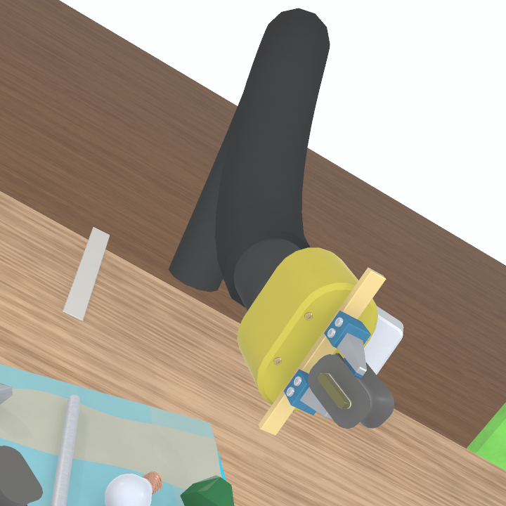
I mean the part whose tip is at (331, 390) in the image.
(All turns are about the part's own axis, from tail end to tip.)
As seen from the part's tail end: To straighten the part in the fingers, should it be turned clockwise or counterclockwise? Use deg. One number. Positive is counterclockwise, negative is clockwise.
-9
